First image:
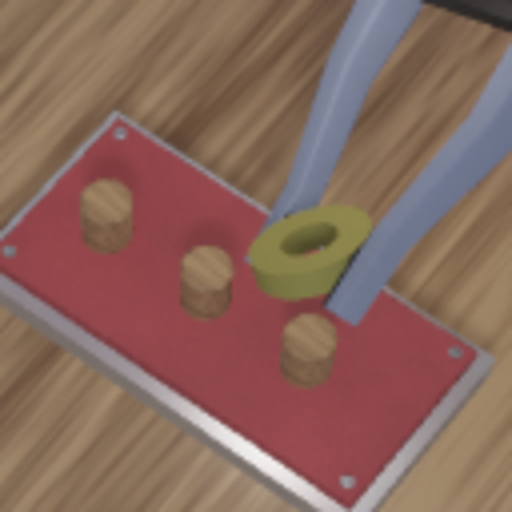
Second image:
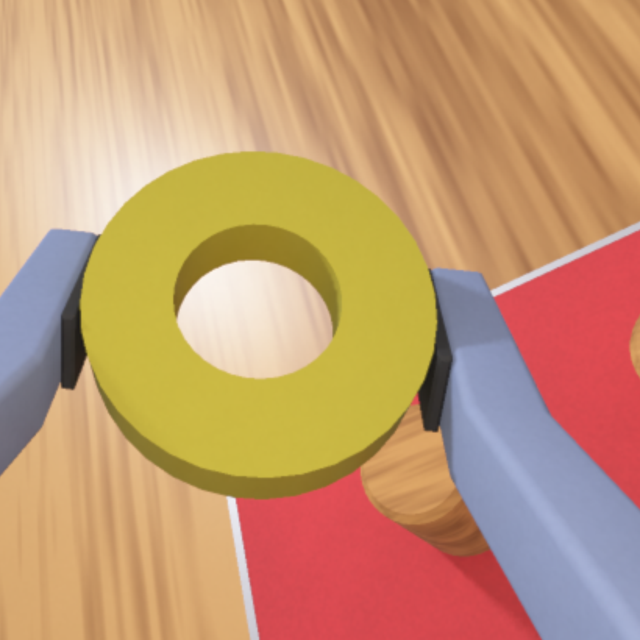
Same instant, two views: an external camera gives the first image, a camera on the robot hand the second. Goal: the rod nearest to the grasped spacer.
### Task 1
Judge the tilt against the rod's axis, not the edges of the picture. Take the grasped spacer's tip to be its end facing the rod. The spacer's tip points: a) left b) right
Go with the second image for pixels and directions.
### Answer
a
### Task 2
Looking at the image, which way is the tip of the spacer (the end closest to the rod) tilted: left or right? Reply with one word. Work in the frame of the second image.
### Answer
left
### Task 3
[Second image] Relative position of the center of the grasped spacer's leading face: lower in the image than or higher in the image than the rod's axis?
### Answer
higher
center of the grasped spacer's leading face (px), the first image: (317, 264)
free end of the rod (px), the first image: (310, 335)
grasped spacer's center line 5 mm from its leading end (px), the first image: (312, 249)
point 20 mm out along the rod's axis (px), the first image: (314, 302)
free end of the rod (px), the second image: (411, 460)
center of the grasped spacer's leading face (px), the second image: (254, 330)
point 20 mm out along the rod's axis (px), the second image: (347, 411)
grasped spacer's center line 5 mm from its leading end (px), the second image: (256, 312)
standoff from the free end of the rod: 43 mm
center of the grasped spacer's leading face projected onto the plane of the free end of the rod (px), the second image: (411, 451)
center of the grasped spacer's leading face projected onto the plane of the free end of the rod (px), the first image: (307, 337)
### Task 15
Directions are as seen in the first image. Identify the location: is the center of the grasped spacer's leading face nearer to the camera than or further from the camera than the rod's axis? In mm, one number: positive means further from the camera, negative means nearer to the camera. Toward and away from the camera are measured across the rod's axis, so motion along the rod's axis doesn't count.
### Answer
-1
